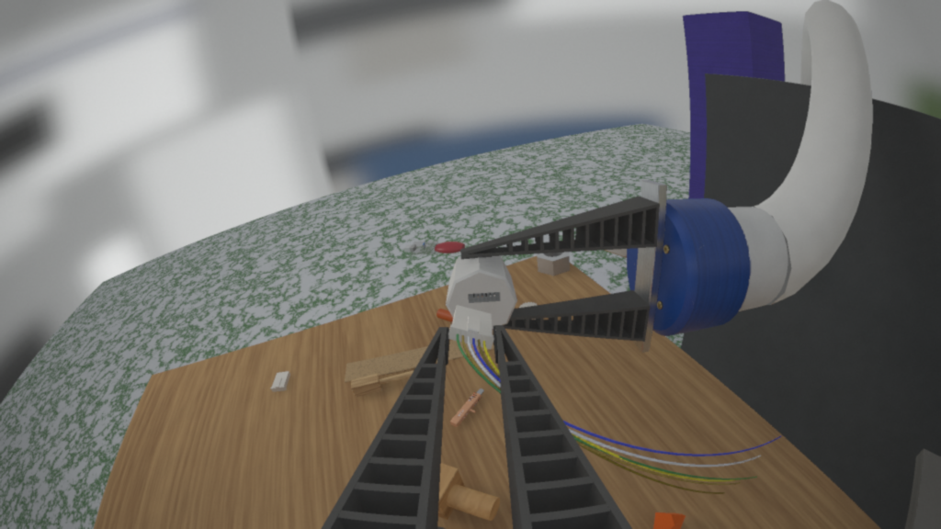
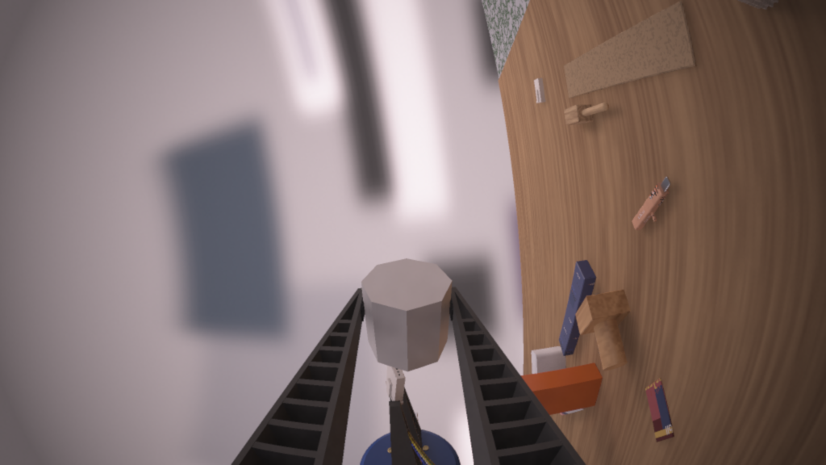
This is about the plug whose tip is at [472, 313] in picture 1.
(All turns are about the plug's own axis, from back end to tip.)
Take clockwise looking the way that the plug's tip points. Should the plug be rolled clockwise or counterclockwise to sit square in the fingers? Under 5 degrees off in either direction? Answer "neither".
counterclockwise

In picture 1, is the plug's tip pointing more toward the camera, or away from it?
away
